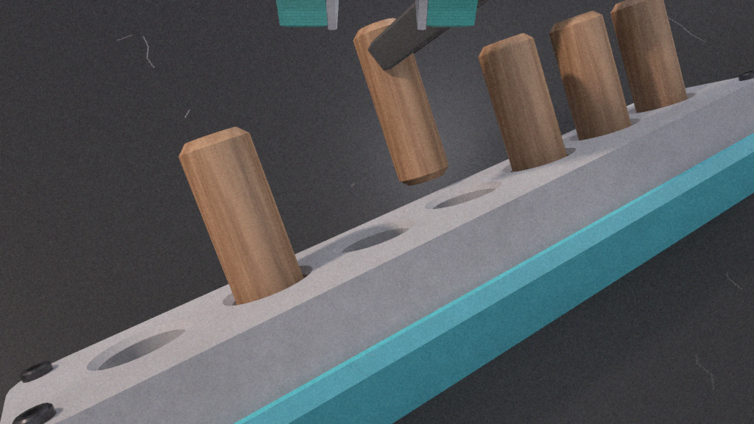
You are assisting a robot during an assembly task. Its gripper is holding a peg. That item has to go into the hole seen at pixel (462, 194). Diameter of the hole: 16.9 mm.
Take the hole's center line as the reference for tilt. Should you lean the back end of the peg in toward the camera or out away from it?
toward

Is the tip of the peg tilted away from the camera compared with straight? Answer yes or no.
no

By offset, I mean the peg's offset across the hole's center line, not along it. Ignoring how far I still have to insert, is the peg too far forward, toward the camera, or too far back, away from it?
It's too far back.

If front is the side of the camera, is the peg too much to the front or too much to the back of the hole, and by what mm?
Too much to the back, 21.4 mm.

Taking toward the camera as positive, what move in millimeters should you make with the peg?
21.4 mm

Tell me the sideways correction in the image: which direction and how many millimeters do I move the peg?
Right, 7.9 mm

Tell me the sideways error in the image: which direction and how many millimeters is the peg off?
Left, 7.9 mm
